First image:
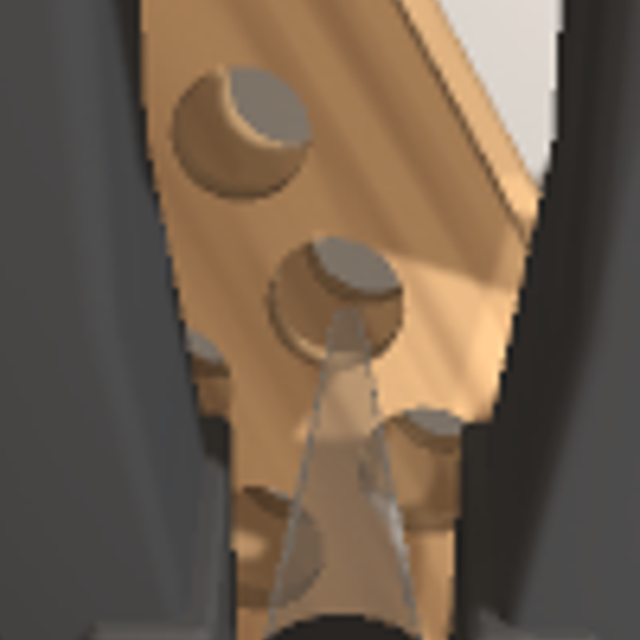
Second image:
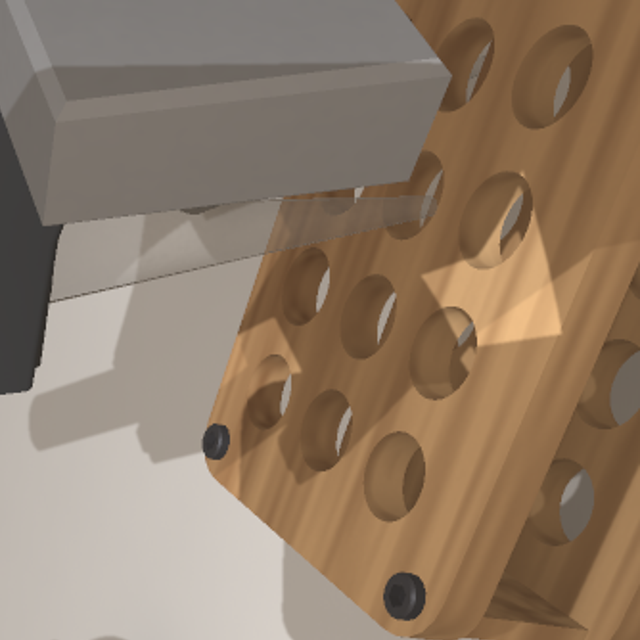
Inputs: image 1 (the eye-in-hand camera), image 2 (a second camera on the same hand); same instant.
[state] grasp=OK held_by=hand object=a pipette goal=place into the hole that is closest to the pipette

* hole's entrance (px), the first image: [335, 304]
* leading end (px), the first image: [347, 317]
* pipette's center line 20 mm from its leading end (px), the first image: [345, 460]
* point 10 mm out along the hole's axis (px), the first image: [321, 332]
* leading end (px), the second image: [431, 206]
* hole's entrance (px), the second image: [494, 220]
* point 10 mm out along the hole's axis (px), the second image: [420, 204]
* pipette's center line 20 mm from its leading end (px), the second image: [259, 227]
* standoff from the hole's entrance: 10.3 mm
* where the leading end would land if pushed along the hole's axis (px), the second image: [509, 222]
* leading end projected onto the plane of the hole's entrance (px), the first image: [361, 288]
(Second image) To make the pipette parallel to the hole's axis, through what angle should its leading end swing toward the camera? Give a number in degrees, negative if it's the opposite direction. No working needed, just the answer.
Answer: -4
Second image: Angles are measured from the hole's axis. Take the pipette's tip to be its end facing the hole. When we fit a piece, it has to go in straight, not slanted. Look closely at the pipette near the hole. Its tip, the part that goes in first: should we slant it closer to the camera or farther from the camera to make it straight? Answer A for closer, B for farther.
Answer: B
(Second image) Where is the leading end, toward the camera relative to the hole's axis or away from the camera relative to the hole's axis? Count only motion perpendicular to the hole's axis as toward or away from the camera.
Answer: toward
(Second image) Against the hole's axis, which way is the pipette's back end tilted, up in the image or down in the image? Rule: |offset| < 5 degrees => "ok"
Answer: down
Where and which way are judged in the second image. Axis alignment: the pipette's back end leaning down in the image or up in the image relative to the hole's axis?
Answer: down
